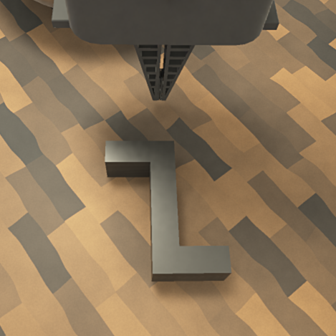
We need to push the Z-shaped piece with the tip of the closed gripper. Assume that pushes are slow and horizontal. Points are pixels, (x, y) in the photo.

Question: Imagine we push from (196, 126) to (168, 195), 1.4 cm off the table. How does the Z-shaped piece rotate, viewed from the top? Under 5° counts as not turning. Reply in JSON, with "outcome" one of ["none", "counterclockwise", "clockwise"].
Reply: {"outcome": "counterclockwise"}
